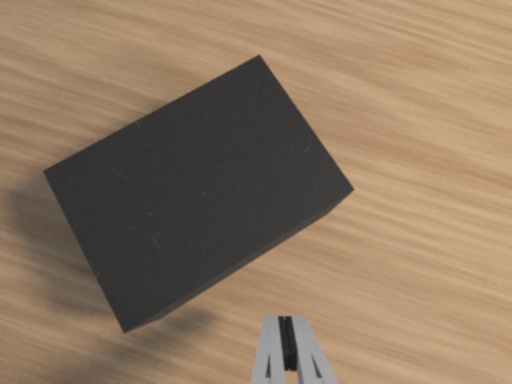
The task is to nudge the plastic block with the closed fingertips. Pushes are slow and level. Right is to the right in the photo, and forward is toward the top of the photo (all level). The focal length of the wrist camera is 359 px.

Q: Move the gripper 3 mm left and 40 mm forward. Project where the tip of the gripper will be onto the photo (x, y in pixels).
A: [272, 200]

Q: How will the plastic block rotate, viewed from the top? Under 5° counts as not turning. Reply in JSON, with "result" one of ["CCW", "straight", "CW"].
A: {"result": "CCW"}
